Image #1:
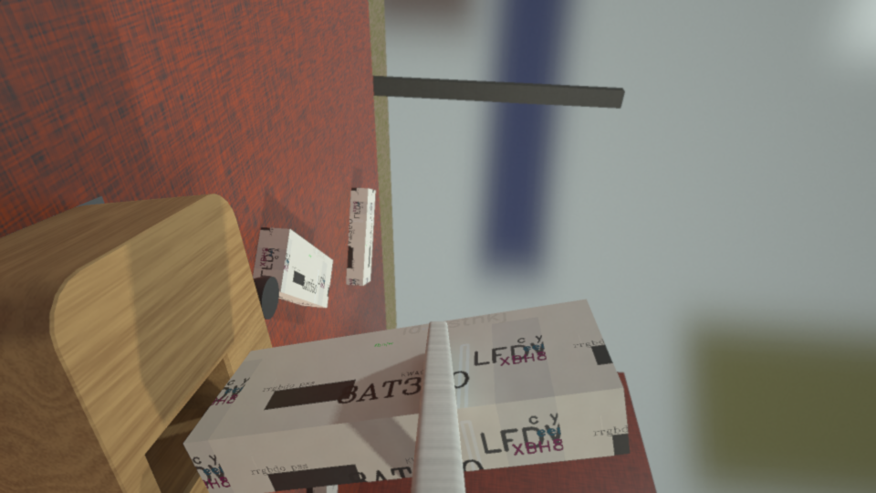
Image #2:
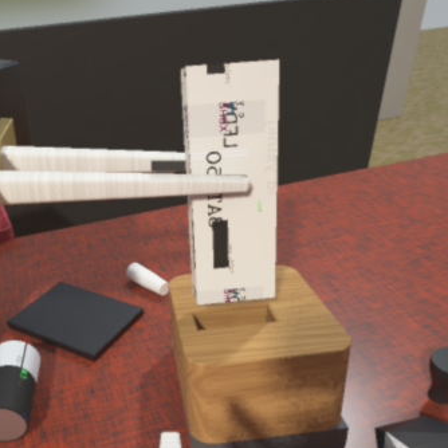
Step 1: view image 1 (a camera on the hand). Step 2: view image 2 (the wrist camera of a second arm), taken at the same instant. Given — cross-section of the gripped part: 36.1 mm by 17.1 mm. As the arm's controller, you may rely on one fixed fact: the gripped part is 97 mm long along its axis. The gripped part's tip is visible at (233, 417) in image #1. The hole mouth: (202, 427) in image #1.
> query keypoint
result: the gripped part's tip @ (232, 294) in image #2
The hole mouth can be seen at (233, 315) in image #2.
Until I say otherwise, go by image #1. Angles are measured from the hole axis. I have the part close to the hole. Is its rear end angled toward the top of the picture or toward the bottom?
Top
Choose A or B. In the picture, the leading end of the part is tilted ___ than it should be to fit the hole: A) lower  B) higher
A
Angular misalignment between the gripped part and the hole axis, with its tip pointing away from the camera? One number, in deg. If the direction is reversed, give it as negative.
+4
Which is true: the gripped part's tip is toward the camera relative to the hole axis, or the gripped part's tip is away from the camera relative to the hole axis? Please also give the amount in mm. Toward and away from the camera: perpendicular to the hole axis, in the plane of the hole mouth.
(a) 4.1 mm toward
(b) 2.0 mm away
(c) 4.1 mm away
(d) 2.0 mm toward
d
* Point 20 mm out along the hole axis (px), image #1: (272, 425)
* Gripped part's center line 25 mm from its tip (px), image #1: (321, 405)
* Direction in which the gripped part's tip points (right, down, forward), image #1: [-0.97, 0.17, 0.15]
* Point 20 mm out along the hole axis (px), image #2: (233, 277)
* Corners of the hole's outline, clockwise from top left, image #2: (192, 311), (267, 303), (277, 320), (198, 329)
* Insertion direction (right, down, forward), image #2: [0.07, 0.85, 0.51]
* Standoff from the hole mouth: 9.7 mm
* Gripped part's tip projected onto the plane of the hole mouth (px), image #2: (232, 312)
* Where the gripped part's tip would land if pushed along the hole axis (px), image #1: (199, 418)
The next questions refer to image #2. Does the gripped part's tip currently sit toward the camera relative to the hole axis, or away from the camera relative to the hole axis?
Away
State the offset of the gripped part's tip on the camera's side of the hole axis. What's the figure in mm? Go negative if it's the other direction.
-3.0
